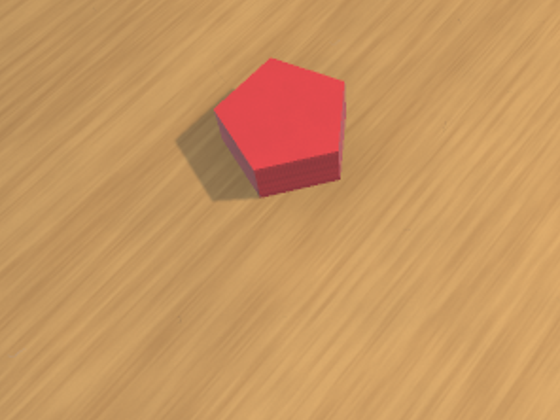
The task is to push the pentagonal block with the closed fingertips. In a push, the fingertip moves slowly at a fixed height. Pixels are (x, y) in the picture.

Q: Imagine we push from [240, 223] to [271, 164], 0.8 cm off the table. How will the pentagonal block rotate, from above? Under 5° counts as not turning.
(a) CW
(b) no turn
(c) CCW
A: b
